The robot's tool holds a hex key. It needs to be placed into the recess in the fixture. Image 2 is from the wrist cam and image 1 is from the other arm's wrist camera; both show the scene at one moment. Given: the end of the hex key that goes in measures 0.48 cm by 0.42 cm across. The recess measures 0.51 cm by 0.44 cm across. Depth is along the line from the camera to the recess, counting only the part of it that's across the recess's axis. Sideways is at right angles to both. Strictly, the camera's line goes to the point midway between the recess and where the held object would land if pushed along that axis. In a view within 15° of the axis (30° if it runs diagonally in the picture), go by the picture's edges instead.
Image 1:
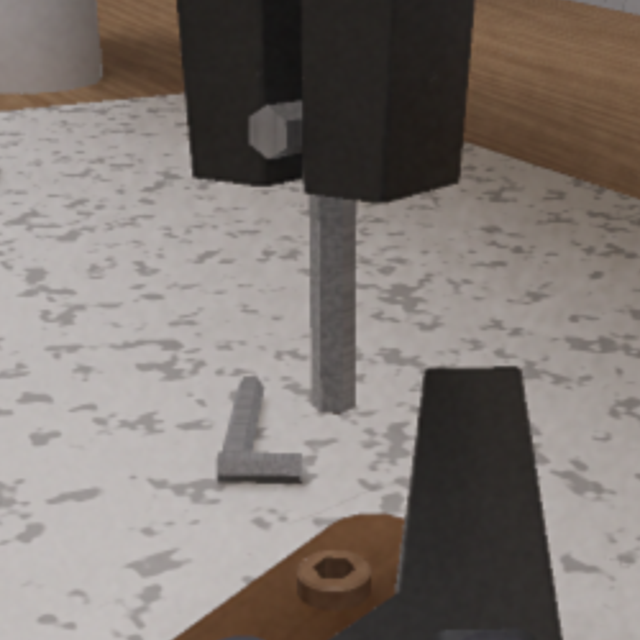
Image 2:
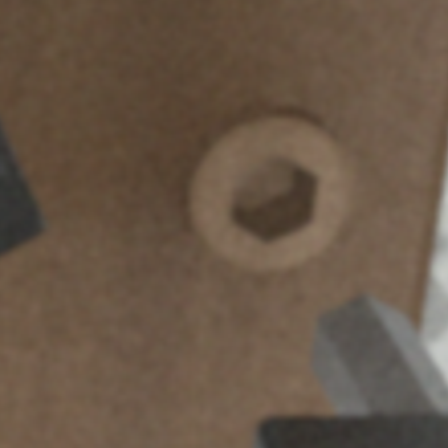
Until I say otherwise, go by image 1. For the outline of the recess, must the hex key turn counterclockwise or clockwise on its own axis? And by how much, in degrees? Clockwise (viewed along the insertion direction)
2 degrees clockwise
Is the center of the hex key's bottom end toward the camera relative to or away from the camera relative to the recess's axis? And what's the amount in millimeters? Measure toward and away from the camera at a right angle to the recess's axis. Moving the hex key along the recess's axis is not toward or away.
0.0 mm
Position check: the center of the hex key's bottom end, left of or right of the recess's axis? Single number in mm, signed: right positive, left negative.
0.0
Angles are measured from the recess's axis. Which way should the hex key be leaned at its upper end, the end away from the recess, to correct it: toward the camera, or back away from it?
Toward the camera
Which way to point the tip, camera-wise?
Away from the camera.
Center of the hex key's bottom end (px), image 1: (333, 408)
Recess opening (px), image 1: (334, 567)
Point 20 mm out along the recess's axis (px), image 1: (333, 413)
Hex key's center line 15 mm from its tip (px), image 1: (333, 272)
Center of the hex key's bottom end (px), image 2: (356, 338)
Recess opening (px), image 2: (273, 199)
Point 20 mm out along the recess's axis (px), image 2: (353, 333)
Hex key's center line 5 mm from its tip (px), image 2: (384, 385)
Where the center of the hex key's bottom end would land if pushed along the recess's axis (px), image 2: (273, 199)
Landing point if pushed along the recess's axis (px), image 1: (334, 567)
